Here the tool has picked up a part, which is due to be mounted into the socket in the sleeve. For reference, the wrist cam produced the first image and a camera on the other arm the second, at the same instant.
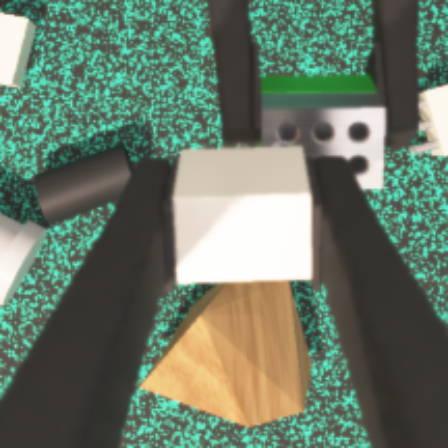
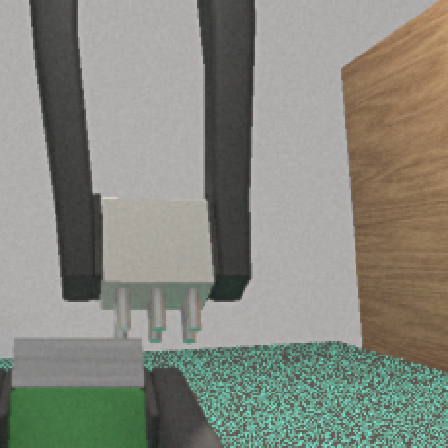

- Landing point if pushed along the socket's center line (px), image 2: (158, 354)
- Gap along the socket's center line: 4.5 mm
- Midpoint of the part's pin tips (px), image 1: (242, 166)
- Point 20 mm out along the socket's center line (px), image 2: (77, 270)
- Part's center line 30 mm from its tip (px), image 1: (243, 236)
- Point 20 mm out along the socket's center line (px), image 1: (332, 190)
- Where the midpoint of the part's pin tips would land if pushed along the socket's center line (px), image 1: (242, 157)
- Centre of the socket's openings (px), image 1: (323, 149)
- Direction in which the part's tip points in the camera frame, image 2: [0.00, 0.88, -0.48]
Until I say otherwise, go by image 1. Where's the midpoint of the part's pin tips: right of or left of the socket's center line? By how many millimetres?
Left, 18.3 mm
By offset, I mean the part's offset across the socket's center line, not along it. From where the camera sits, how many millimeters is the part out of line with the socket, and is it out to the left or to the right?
18.3 mm, to the left
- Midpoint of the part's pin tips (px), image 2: (157, 335)
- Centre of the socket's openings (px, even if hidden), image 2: (77, 352)
